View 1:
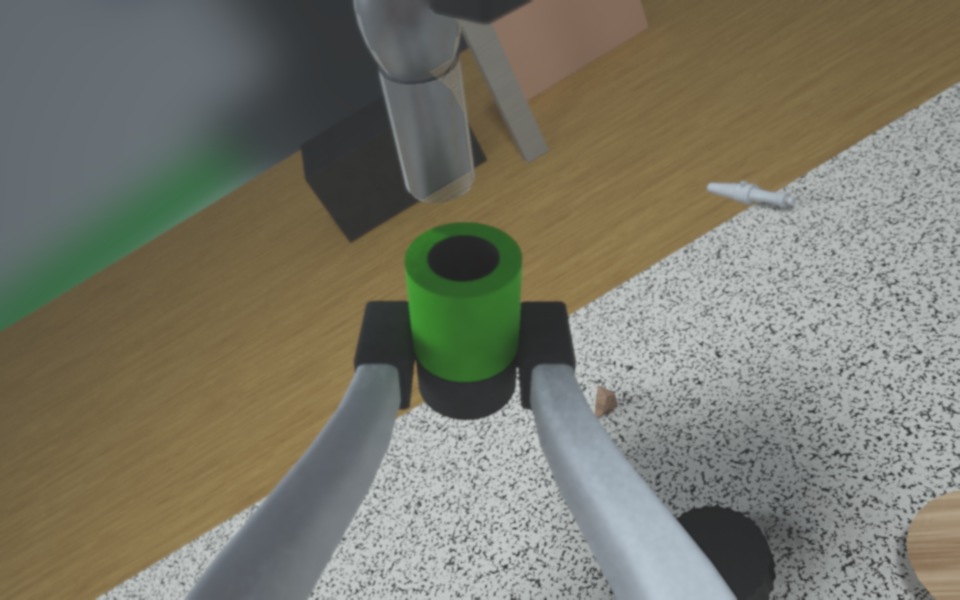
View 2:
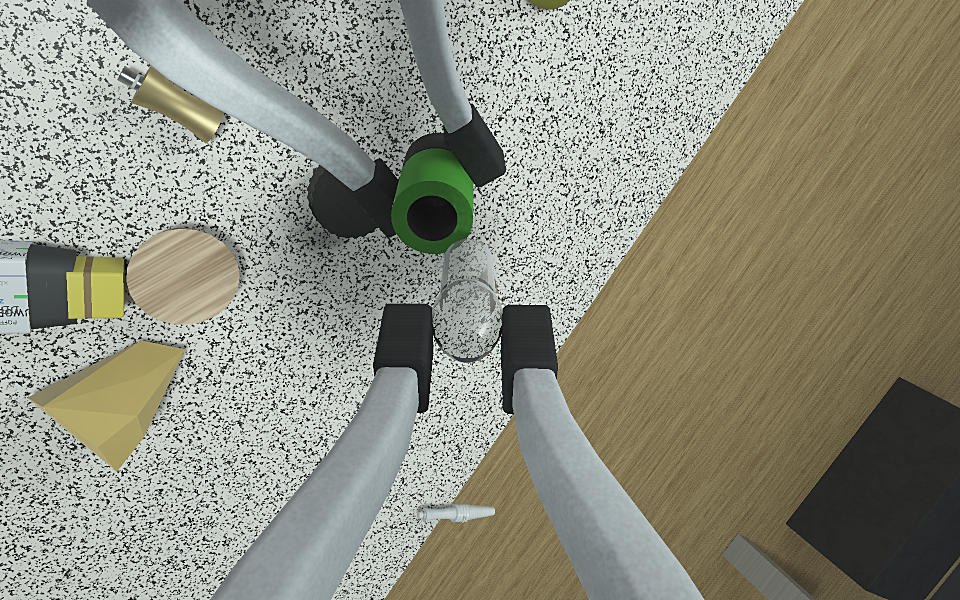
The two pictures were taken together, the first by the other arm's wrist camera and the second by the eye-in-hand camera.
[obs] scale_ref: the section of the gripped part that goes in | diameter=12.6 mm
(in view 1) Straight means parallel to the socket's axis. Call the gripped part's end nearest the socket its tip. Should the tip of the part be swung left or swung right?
It should be swung left.
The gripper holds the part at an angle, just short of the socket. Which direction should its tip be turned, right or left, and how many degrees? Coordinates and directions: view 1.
Left, 5.4 degrees
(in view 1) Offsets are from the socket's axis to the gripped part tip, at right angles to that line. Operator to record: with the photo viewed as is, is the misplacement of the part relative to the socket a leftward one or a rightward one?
Leftward
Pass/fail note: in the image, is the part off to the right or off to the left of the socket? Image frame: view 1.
Off to the left
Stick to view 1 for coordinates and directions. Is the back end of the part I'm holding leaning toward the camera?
Yes.
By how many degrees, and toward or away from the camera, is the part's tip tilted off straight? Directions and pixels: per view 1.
7.2 degrees, away from the camera.
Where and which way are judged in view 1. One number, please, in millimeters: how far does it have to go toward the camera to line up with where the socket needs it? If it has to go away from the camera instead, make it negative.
+11.6 mm
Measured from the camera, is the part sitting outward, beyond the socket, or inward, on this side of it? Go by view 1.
Outward
